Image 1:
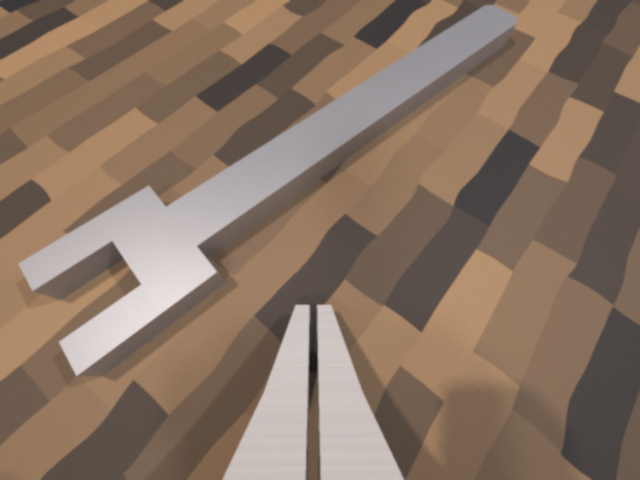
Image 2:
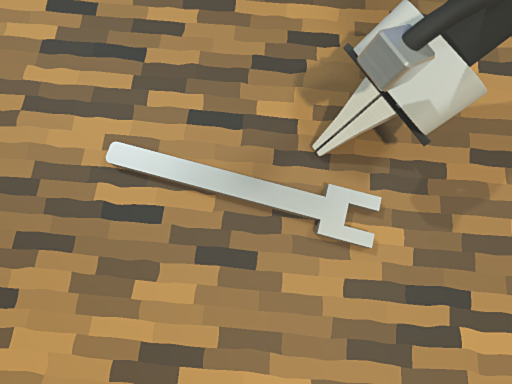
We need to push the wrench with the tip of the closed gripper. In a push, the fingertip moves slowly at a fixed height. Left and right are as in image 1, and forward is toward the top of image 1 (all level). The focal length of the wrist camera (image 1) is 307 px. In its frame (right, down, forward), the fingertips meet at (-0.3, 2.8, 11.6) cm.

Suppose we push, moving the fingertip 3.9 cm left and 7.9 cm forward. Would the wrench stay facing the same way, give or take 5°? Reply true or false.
false
